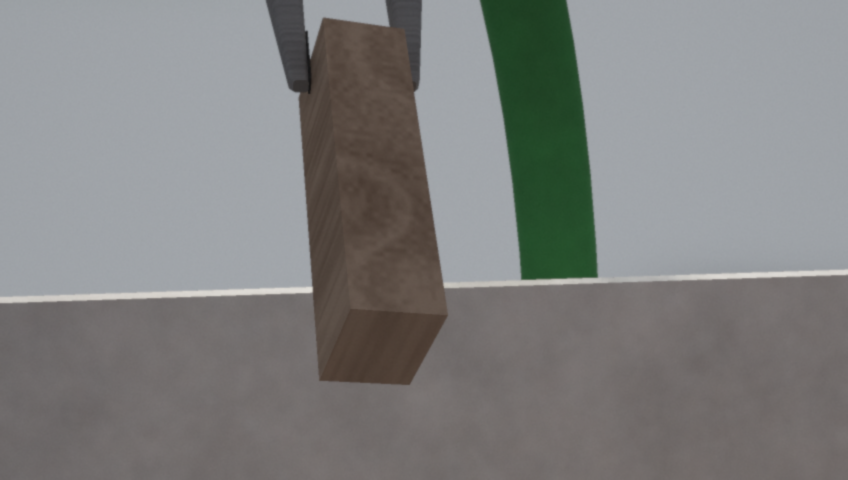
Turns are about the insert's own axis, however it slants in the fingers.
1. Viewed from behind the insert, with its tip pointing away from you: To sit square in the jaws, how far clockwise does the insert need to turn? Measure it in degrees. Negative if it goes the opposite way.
9

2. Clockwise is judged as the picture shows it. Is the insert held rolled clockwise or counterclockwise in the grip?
clockwise
